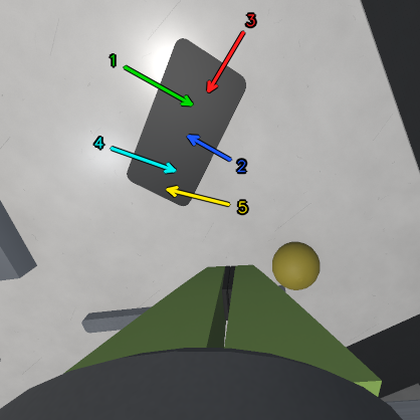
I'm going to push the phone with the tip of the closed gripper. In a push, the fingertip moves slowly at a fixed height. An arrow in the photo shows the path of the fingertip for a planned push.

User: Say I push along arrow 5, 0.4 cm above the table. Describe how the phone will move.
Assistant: It slides, and turns clockwise by about 25° (seen from above).
